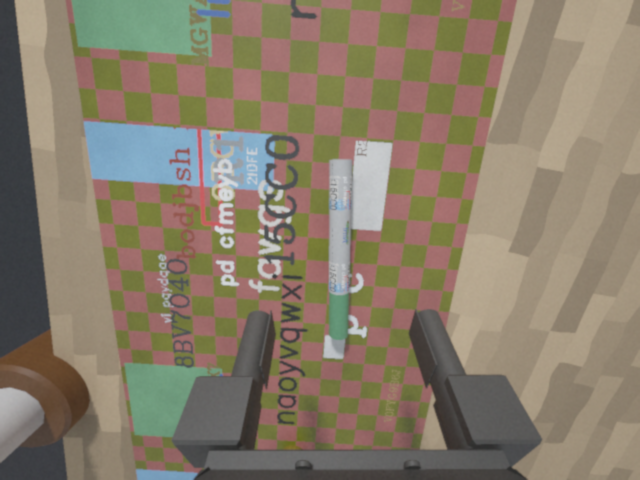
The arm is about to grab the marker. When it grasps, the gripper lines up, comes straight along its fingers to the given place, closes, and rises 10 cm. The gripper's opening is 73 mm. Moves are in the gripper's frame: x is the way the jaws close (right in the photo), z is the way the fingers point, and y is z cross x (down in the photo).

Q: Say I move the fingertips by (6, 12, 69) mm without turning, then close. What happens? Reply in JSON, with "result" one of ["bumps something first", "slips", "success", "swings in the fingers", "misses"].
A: {"result": "success"}

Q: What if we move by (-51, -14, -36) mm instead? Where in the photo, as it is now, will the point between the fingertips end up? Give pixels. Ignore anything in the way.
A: (219, 375)

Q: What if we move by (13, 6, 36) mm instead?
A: (358, 282)

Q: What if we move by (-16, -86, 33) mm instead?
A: (309, 139)

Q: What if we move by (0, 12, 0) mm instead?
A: (341, 335)

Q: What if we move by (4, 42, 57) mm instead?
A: (340, 297)

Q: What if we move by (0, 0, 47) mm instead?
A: (337, 264)

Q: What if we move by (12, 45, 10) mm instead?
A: (357, 352)

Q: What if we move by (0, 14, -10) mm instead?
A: (342, 353)
